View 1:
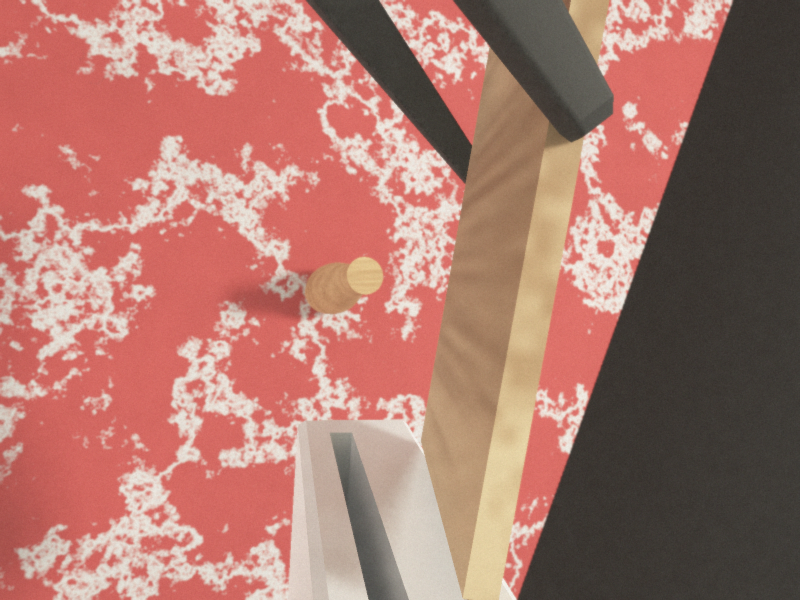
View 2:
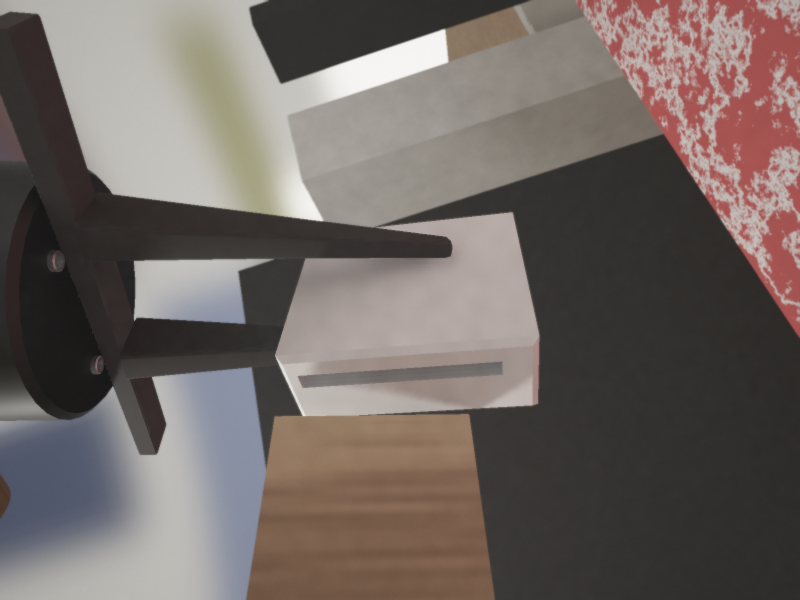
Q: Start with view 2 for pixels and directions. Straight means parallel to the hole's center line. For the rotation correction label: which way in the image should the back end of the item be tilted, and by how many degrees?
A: Left, 5°
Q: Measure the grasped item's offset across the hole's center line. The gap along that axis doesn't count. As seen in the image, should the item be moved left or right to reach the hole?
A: Right
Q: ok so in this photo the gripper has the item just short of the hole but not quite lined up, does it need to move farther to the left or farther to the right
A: farther to the right
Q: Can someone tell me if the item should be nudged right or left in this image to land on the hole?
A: It should be nudged right.
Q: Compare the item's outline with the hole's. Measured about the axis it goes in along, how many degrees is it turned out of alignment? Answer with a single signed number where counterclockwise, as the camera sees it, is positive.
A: -11 degrees
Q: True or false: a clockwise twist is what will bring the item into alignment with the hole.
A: False
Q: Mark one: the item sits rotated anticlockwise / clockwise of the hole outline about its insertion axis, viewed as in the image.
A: clockwise
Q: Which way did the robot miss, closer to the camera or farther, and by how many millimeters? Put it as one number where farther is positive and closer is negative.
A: +13 mm
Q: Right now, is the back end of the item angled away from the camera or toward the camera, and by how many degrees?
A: Away from the camera, 5 degrees
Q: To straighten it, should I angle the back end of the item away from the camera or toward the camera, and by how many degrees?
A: Toward the camera, 5 degrees
